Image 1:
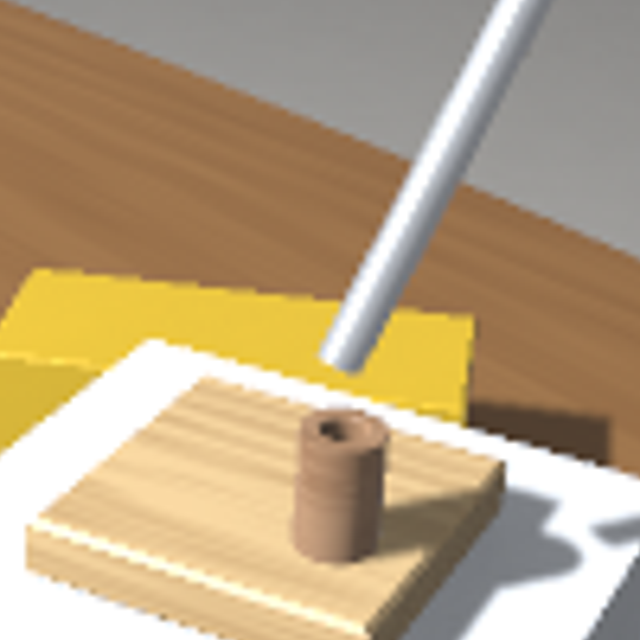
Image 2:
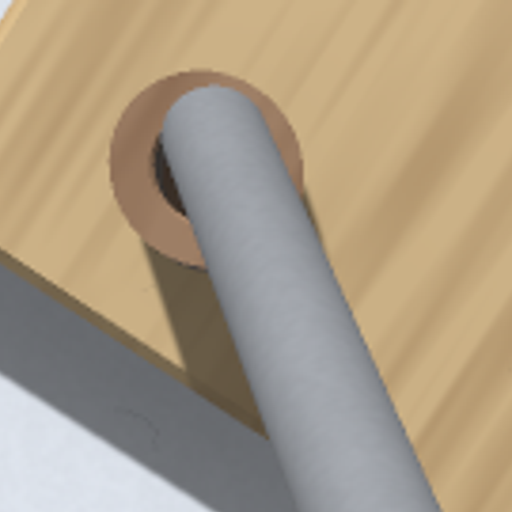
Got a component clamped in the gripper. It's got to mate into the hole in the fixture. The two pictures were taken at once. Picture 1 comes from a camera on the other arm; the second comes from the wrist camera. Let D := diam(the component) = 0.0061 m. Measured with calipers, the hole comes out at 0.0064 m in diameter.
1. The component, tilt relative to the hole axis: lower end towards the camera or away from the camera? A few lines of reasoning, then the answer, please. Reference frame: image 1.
If it were straight, the component would be seen about 63° from end-on
It's seen about 78° from end-on
Its top leans 78 - 63 = 15° away from the camera, so its lower end points towards the camera
Answer: Towards
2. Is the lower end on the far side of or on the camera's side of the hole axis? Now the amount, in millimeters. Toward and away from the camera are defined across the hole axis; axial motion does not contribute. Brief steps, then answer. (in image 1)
Lower end at x=338, y=363, hole at x=344, y=428
Gap along the axis ≈ 9.2 mm
Pushed straight in, it lands at x=333, y=426
Its miss has a component of 1.8 px away from the camera
Scale that way ≈ 3.77 px/mm
Offset = 1.8 / 3.77 = 0.5 mm
Answer: Far side, 0.5 mm
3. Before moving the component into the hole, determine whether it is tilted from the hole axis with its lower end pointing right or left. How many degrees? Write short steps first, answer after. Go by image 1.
Lower end at x=338, y=363
30 mm back along its center line: x=446, y=155
If it were straight, that would be at x=355, y=143
The difference has a component of 93.2 px right
At about 8.15 px/mm, that's 93.2 / 8.15 = 11.4 mm
Its top leans asin(11.4 / 30) = 22° that way, so its lower end points left
Answer: Left, 22°
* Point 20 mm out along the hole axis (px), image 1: x=355, y=289
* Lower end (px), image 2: x=215, y=137
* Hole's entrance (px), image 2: x=207, y=169
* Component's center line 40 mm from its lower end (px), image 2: x=346, y=458
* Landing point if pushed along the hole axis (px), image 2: x=218, y=148
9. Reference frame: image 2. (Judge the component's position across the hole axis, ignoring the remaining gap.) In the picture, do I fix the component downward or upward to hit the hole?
Fix it downward in the picture.
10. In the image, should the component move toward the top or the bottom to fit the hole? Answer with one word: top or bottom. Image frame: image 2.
bottom
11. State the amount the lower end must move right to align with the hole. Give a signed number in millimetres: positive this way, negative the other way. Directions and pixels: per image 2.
-0.8
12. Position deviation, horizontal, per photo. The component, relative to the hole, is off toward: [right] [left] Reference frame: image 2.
Right
